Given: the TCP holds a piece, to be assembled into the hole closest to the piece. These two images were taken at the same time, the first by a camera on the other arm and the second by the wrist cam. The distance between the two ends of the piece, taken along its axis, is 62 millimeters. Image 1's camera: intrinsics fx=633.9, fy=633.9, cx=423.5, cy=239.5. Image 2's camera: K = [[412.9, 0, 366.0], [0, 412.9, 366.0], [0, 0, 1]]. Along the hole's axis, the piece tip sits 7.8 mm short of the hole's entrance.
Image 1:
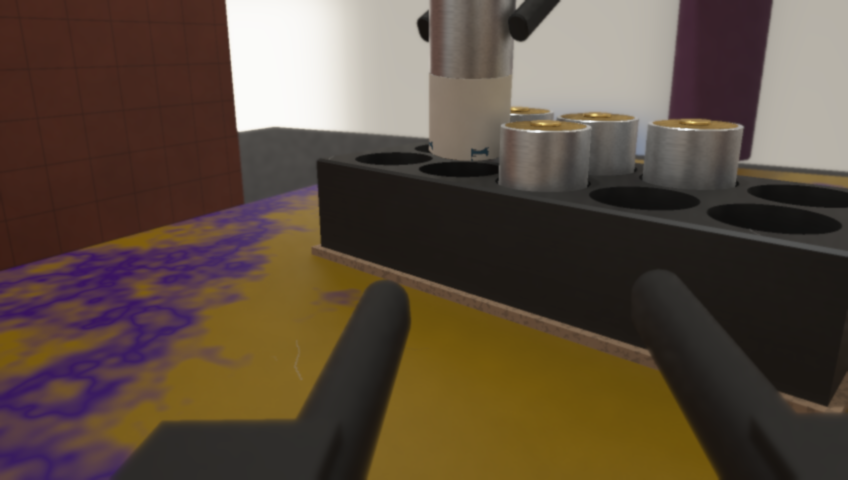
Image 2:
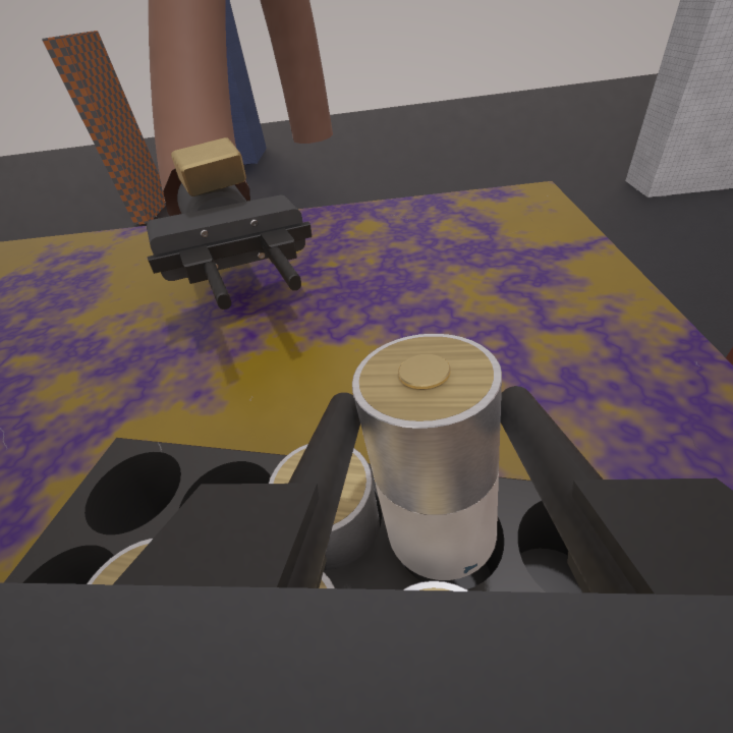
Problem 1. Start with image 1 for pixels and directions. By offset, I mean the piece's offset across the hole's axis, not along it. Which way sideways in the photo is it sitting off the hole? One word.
right
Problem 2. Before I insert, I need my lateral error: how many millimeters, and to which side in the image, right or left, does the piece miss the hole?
3.0 mm, right
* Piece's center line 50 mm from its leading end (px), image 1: [471, 23]
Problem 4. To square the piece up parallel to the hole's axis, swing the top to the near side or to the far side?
Far side
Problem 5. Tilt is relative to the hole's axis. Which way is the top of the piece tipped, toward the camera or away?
toward
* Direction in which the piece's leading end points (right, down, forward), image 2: [0.17, 0.79, 0.59]
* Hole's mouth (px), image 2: [447, 531]
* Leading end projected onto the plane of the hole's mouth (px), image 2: [440, 538]
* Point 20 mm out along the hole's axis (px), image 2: [448, 500]
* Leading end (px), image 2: [440, 526]
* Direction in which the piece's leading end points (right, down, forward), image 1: [0.00, 0.92, 0.40]
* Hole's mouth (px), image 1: [461, 168]
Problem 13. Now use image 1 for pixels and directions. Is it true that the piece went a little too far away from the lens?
Yes
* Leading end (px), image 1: [468, 150]
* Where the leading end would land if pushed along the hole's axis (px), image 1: [468, 168]
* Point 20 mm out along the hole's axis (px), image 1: [461, 120]
